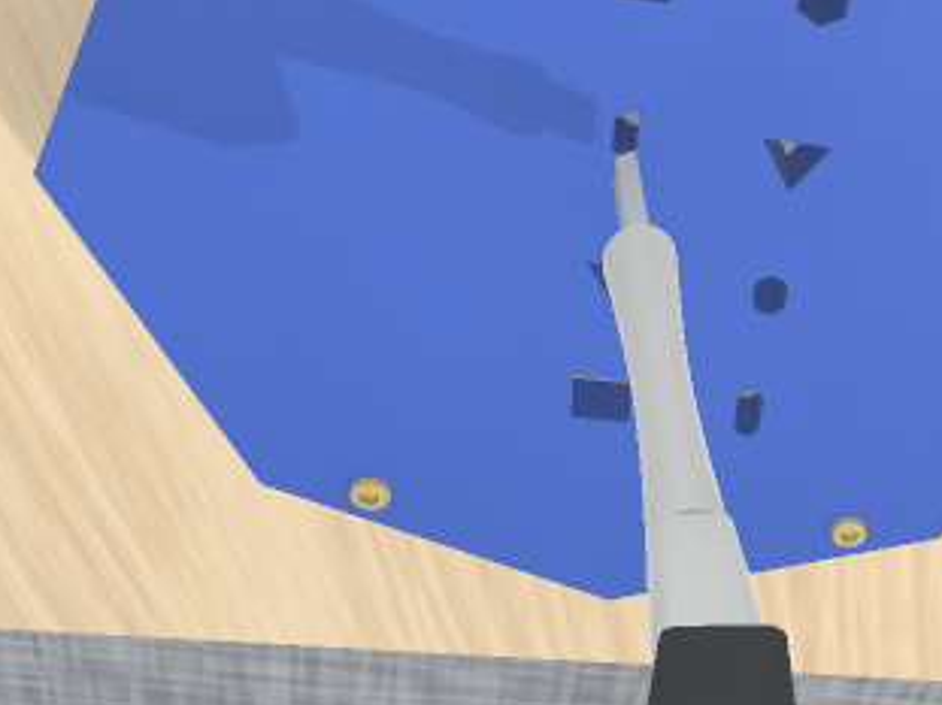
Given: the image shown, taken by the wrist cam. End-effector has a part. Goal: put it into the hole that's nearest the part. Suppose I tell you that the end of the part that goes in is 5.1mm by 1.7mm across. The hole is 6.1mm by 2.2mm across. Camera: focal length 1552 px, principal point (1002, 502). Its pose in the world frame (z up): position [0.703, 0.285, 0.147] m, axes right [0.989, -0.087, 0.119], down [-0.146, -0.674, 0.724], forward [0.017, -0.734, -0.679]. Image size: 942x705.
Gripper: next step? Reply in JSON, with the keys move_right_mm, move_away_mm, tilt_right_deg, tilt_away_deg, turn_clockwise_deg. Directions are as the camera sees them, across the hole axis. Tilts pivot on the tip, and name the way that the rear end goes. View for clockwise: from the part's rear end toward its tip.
{"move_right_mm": -0.1, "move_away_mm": 0.0, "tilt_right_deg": -9, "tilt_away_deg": -3, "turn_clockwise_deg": 1}
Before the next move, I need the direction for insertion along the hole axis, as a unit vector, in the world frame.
[0.00, 0.00, -1.00]
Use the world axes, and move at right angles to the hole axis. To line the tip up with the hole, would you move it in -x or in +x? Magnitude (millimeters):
0 mm
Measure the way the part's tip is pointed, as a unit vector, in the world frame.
[-0.13, 0.10, -0.99]
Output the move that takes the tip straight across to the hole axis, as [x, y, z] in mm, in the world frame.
[-0.1, 0.0, 0.0]
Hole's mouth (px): (625, 136)
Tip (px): (623, 171)
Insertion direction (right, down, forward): [-0.12, -0.72, 0.68]
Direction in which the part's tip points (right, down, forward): [-0.26, -0.76, 0.60]
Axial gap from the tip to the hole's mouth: 6 mm
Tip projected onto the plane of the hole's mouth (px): (626, 136)
